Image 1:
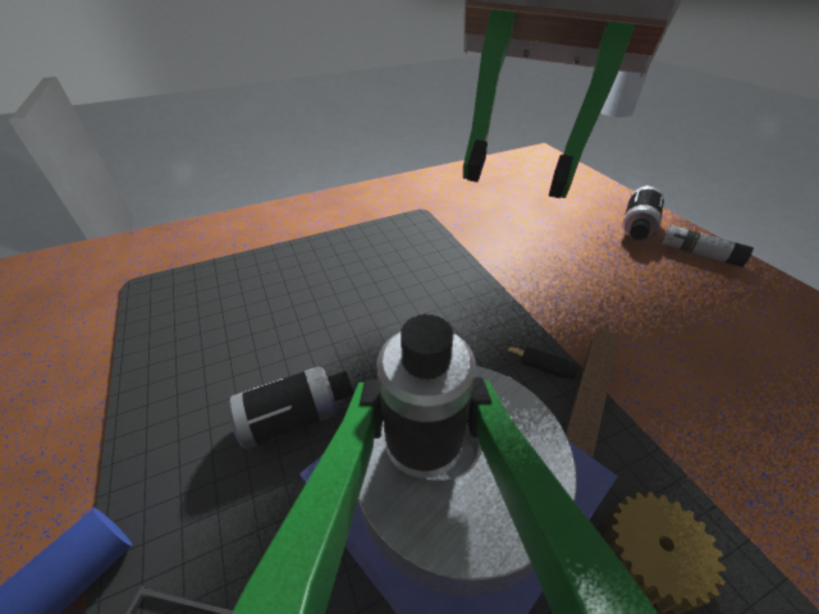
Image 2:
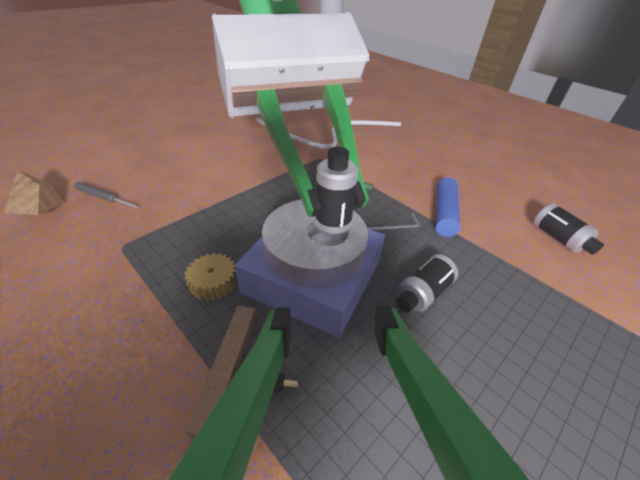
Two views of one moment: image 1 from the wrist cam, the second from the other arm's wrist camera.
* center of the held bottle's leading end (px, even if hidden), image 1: [423, 441]
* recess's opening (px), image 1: [437, 438]
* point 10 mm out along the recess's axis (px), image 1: [438, 426]
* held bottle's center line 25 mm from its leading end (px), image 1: [424, 409]
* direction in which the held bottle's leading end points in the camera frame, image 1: [0.01, 0.71, 0.70]
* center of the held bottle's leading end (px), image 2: [333, 223]
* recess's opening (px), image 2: [327, 231]
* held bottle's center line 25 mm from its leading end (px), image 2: [335, 199]
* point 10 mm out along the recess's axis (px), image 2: [328, 222]
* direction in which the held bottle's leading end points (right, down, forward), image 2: [-0.04, 0.74, 0.67]
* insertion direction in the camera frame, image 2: [-0.05, 0.72, 0.69]
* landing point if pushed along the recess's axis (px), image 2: [332, 227]
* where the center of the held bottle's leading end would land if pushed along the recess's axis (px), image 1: [423, 446]
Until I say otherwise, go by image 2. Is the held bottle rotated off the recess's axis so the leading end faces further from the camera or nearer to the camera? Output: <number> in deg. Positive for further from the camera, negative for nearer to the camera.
-2
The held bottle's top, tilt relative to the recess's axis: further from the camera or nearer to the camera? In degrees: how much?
2 deg further
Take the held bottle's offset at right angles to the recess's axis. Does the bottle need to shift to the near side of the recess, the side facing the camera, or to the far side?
near
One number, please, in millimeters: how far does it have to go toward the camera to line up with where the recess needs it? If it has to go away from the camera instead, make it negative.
+5.7 mm
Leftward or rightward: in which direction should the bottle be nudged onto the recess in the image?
Leftward
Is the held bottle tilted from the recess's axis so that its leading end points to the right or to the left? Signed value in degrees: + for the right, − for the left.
1
